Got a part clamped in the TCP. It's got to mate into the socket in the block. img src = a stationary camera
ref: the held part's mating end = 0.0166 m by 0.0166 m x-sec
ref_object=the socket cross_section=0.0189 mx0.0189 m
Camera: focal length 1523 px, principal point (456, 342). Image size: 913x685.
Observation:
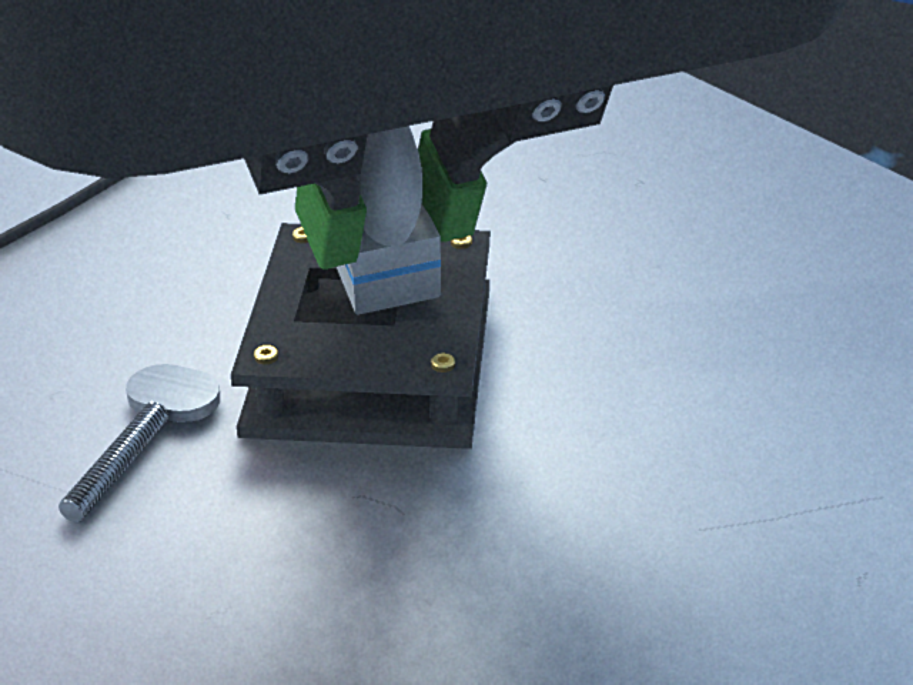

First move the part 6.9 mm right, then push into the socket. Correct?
Not yet. That move goes the wrong way. Swing the part's back end 7 degrees to the far side, pivoting on its lower end. Twist it 22 degrees clockwise, as seen from its back end. Shift the part 6.9 mm left. Then push it straight in.
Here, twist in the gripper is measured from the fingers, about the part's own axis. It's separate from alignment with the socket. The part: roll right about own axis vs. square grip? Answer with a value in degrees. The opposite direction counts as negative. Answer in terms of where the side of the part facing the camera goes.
-6
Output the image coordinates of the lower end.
(386, 280)
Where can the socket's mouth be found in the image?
(350, 295)
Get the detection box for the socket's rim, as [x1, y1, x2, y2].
[293, 267, 405, 326]
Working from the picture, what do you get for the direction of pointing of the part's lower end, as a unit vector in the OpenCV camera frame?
[0.01, 0.74, 0.68]
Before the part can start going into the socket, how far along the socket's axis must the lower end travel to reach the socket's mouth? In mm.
3.1 mm
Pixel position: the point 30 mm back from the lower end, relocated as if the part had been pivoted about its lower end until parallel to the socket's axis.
(381, 139)
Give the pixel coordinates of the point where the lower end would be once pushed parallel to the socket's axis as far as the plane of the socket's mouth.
(387, 293)
